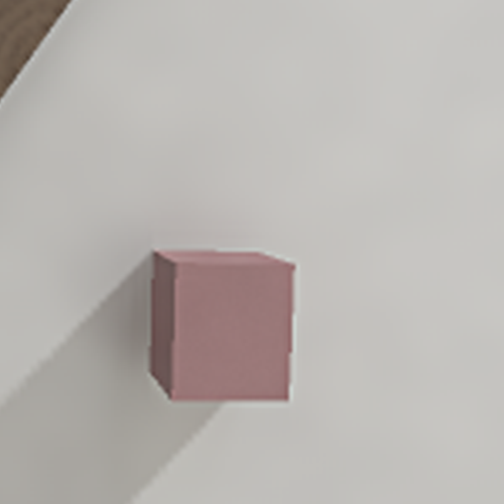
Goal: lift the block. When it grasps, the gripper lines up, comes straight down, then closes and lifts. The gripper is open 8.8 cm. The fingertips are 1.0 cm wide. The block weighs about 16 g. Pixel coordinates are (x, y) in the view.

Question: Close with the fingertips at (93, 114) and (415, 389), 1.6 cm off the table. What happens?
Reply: It slips out as the fingers close.
